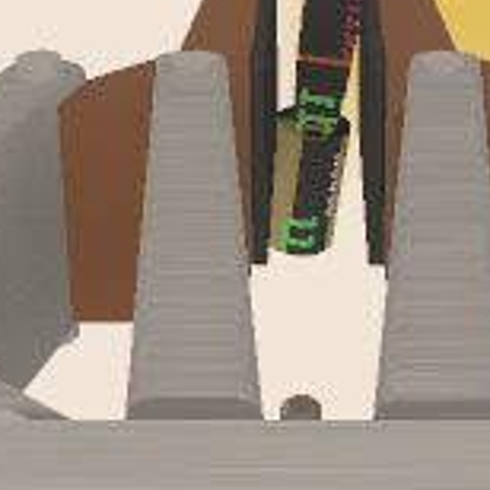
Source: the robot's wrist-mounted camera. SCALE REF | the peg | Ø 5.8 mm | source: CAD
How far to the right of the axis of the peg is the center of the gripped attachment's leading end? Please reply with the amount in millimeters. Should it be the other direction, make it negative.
0

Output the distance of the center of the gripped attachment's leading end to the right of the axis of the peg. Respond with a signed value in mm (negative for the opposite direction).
0

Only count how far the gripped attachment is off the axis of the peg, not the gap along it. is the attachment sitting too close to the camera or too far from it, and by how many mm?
too far from the camera, 2 mm

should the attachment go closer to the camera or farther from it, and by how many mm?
closer to the camera, 2 mm
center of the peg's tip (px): (300, 403)
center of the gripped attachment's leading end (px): (296, 236)
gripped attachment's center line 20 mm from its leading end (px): (316, 104)
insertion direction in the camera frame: [0.02, 0.96, 0.28]
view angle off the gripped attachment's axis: 59 degrees
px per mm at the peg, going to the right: 7.1
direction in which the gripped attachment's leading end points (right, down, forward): [-0.14, 0.95, 0.29]
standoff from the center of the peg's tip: 25 mm
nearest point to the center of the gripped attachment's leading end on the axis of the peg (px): (297, 246)
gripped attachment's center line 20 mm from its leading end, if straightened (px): (292, 101)
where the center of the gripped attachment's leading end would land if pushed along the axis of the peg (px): (299, 392)
